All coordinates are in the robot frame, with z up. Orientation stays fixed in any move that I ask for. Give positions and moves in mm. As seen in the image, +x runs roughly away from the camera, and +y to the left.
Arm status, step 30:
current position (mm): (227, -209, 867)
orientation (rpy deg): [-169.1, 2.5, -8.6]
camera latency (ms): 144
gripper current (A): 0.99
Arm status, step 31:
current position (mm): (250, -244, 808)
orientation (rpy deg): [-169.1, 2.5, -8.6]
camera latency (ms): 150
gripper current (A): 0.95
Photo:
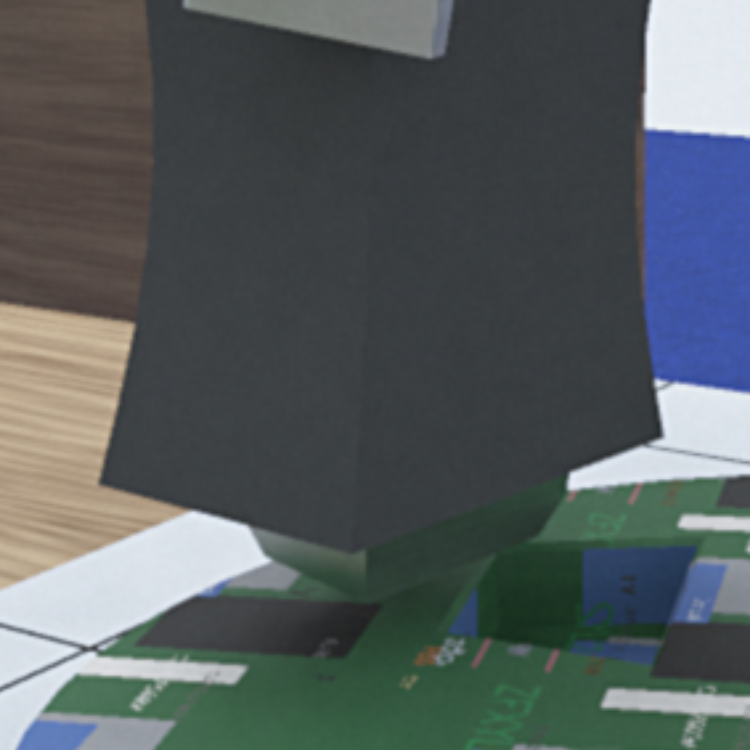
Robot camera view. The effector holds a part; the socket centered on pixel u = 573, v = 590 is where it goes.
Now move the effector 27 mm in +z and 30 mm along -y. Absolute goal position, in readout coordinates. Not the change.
(250, -274, 835)

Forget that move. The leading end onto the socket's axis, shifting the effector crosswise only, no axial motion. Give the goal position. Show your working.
Now at (250, -244, 808)
Move by (2, -18, 0)
x: 250 + 2 = 252
y: -244 - 18 = -262
z: 808 + 0 = 808
=> (252, -262, 808)
